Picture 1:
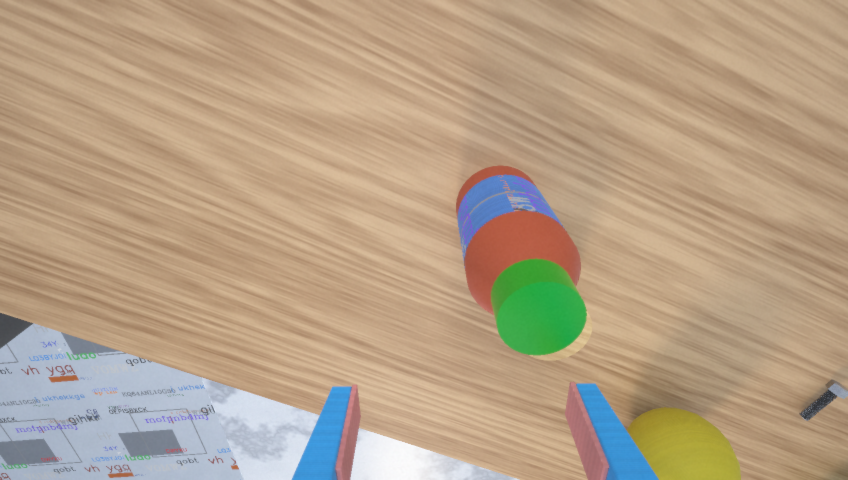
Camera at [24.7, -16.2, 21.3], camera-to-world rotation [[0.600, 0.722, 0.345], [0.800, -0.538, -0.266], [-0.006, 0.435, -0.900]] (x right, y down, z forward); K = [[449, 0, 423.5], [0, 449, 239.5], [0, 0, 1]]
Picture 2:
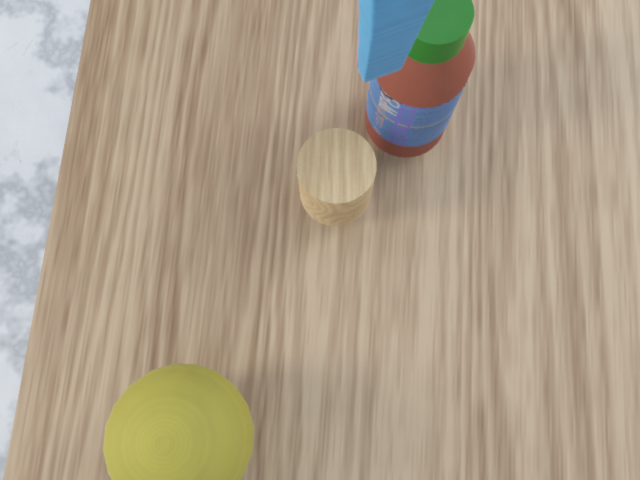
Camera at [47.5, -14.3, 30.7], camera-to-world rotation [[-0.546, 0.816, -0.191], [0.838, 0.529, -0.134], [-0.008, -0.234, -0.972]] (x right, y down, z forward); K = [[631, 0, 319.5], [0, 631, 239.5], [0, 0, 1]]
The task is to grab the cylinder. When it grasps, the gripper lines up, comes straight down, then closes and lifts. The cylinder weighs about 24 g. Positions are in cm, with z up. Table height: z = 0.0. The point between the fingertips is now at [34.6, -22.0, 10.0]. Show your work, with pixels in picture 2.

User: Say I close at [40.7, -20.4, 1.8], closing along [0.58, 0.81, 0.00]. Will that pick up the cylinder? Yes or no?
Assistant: Open fingertips: [270, 134] and [322, 264]
Their height above the table: 1.8 cm
Way in: clear.
The fingers overlap it by 2.1 cm from their tips.
They meet a corner or a slope.
That's too steep for friction to hold.
Answer: No
